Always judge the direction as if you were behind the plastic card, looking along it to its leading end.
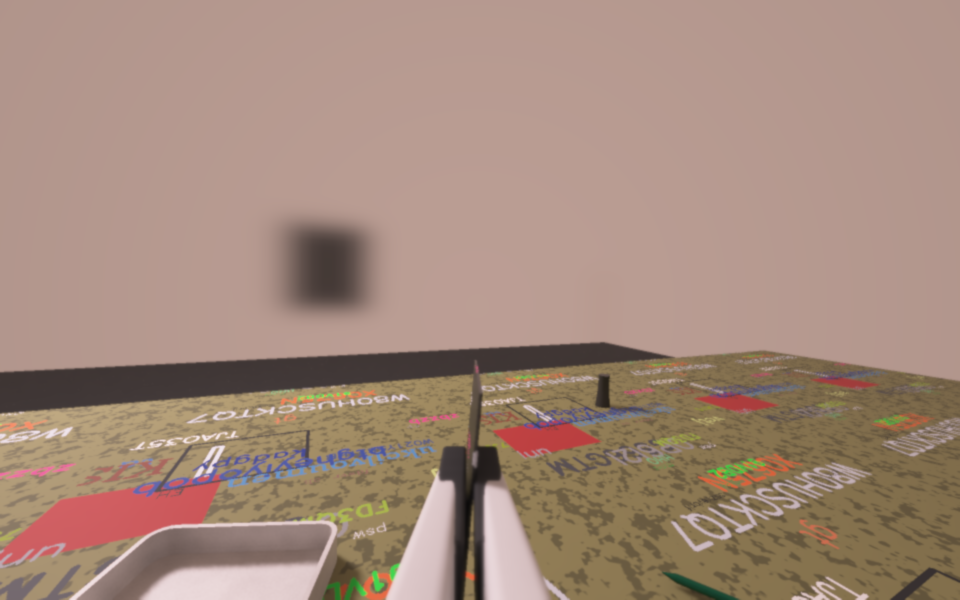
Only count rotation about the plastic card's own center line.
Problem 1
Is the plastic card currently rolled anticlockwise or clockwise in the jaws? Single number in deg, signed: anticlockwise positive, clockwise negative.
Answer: -5
